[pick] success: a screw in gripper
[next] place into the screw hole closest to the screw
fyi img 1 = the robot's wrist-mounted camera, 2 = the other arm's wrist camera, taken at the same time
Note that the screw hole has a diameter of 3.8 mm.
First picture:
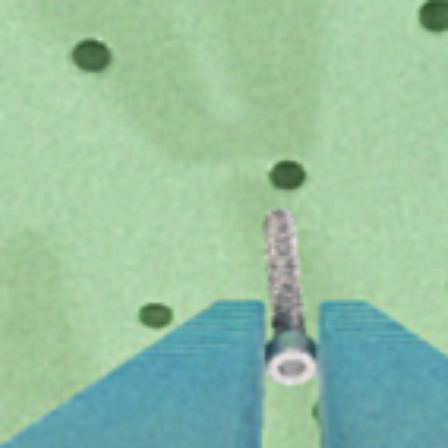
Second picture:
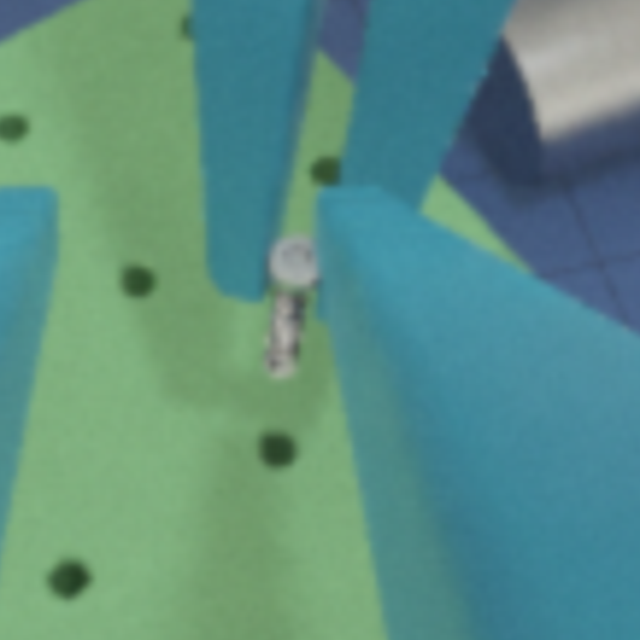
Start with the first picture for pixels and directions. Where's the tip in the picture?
(278, 219)
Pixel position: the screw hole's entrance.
(287, 178)
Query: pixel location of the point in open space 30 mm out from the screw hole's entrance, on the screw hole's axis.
(286, 385)
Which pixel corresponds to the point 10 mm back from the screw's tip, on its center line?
(285, 292)
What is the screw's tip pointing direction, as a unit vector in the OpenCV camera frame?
[-0.06, -0.71, 0.70]
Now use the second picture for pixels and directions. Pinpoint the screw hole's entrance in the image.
(277, 447)
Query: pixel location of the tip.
(280, 363)
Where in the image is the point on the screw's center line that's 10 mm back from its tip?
(288, 311)
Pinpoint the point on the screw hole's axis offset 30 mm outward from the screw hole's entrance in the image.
(284, 270)
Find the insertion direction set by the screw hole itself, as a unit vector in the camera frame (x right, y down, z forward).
[0.01, 0.56, 0.83]
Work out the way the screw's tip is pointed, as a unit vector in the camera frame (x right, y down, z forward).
[-0.03, 0.50, 0.87]
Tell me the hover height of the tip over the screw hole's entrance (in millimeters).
10.3
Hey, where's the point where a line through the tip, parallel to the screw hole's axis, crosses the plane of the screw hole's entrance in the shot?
(278, 419)
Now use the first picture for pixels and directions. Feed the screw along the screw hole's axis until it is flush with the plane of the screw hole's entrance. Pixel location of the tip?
(279, 154)
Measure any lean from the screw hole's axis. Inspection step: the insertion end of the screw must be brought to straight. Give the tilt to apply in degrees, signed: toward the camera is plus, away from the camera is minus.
-3°
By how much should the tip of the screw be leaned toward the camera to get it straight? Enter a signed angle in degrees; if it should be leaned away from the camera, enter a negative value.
-3°
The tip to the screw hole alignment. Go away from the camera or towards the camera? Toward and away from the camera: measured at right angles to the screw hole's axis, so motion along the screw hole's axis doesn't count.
away
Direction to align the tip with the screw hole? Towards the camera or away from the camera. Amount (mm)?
2.9 mm away
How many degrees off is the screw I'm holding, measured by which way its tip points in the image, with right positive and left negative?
-4°
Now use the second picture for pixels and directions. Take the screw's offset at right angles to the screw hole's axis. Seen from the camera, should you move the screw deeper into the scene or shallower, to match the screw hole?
Shallower
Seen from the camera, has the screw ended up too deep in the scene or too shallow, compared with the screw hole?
Too deep
